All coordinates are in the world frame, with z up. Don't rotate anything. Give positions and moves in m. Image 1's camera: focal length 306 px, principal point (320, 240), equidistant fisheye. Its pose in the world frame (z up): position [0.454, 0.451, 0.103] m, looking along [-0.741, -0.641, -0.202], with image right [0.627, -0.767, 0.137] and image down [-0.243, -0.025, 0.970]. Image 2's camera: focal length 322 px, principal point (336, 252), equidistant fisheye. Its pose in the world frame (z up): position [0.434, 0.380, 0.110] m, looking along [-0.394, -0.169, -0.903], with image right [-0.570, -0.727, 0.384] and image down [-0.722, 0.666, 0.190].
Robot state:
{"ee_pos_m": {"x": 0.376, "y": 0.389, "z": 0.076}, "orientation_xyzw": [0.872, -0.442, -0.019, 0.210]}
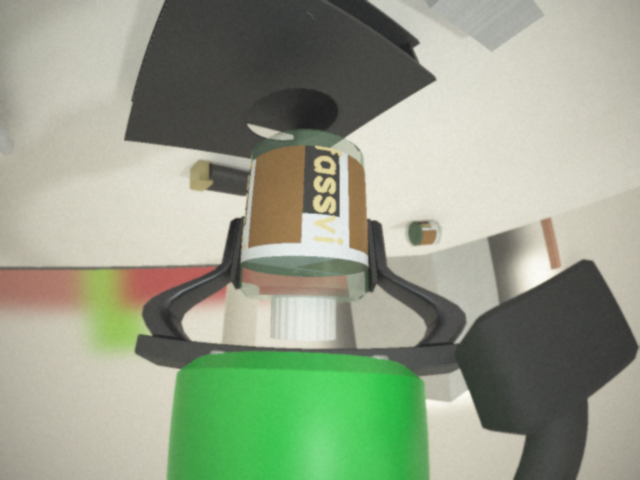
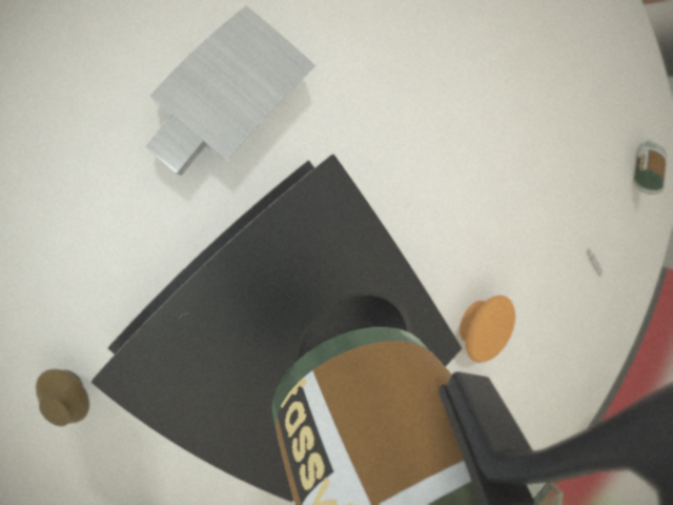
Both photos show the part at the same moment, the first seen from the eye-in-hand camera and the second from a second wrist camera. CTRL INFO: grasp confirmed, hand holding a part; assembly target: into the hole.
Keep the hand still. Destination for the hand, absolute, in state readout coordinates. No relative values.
{"x": 0.376, "y": 0.389, "z": 0.076}
